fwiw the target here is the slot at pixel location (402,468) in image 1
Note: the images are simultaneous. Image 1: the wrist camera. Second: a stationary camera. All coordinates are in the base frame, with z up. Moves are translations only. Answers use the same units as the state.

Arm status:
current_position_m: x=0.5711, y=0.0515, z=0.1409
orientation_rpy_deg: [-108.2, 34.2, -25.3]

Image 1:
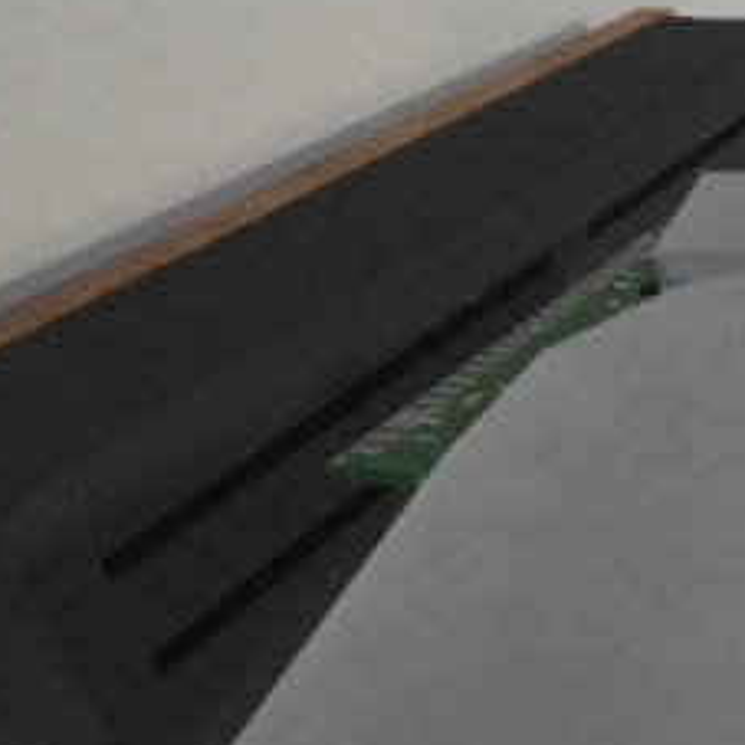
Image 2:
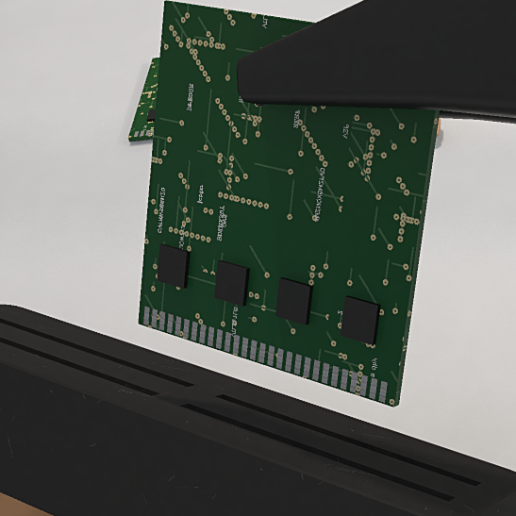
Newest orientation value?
[-108.2, 34.2, -25.3]
